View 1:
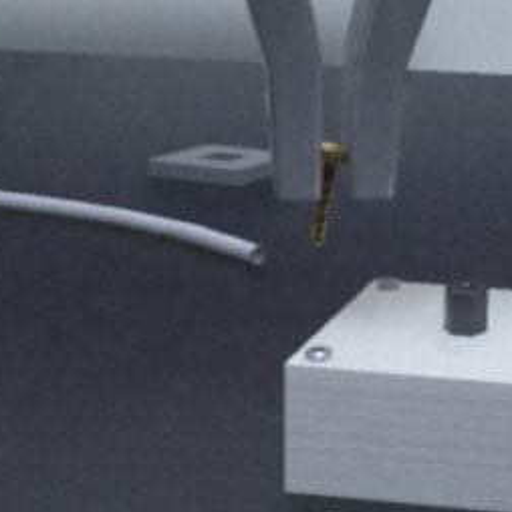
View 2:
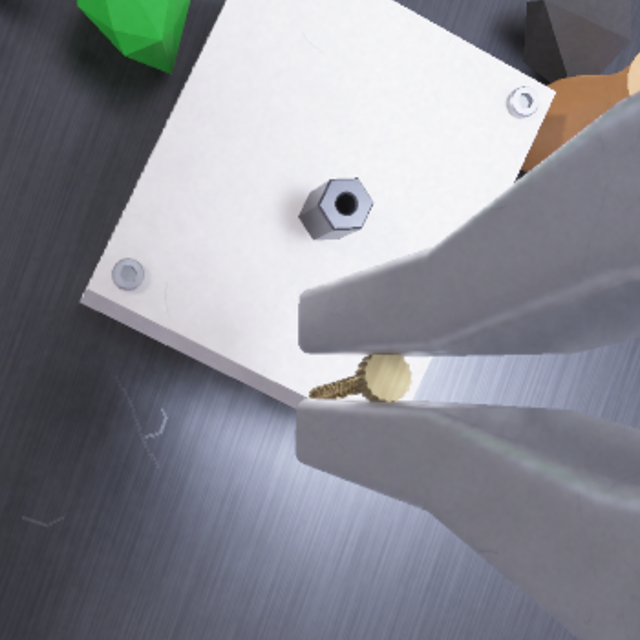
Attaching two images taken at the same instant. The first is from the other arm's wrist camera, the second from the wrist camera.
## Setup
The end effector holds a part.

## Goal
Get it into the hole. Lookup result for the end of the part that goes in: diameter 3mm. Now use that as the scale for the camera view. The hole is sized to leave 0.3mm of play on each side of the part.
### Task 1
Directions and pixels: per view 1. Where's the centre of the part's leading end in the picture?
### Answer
(316, 242)

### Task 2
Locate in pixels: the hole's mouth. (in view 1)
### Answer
(466, 286)

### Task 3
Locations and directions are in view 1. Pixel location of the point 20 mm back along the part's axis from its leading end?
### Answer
(330, 160)

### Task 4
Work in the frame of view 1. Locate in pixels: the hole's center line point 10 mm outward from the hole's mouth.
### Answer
(467, 245)

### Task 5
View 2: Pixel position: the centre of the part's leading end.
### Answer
(316, 396)

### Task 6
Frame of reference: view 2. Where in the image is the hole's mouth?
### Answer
(346, 203)

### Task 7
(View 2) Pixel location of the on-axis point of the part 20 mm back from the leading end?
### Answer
(377, 378)

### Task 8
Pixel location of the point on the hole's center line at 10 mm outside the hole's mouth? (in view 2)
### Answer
(369, 191)

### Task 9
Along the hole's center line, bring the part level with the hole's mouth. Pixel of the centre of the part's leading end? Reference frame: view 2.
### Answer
(297, 394)

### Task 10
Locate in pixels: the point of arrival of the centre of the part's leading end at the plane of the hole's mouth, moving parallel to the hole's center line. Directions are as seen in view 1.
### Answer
(316, 283)

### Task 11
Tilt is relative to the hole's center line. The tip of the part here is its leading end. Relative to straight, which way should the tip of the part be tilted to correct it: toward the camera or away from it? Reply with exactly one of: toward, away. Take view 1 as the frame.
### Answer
toward

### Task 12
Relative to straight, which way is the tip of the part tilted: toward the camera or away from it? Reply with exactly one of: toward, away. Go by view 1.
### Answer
away

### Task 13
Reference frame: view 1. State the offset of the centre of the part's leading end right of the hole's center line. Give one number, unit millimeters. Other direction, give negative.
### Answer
-35

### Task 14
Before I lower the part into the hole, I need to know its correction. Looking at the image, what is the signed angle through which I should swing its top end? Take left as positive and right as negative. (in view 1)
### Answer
9°

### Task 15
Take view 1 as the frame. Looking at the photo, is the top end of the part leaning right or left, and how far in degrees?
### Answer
Right, 9°

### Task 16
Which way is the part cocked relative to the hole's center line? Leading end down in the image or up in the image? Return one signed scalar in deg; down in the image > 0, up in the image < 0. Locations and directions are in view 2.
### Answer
7
